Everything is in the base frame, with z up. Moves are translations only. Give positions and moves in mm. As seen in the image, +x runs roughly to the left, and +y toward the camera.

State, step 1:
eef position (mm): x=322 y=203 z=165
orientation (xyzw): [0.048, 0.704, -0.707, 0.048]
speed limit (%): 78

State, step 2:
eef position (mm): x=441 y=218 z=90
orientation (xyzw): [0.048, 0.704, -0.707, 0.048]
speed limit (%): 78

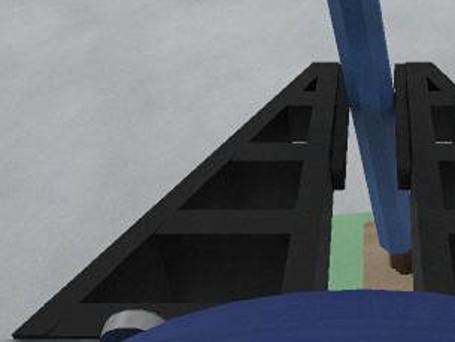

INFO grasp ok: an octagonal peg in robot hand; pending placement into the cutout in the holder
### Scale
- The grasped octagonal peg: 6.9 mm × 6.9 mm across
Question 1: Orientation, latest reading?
[0.048, 0.704, -0.707, 0.048]
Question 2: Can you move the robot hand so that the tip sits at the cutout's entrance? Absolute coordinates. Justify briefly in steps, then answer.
Now at x=441 y=218 z=90
Move by x=-1 y=-2 z=-8
x: 441 - 1 = 440
y: 218 - 2 = 216
z: 90 - 8 = 82
Answer: x=440 y=216 z=82
